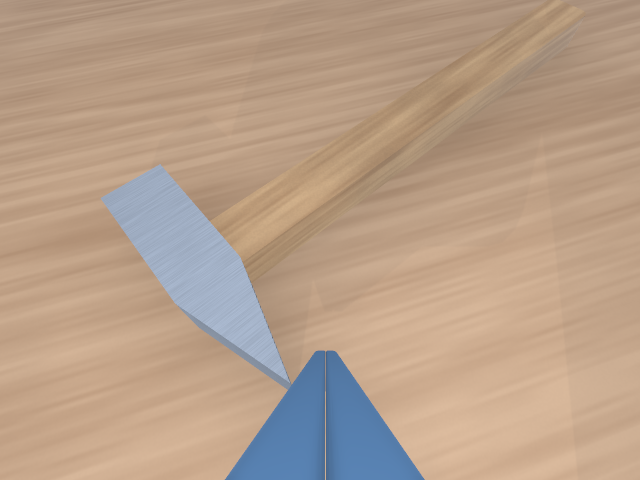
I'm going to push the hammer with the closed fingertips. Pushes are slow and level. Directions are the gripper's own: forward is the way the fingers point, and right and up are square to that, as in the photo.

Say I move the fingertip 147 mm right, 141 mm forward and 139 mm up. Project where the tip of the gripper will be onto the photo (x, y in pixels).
(580, 10)

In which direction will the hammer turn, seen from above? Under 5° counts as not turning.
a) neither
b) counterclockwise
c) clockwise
a
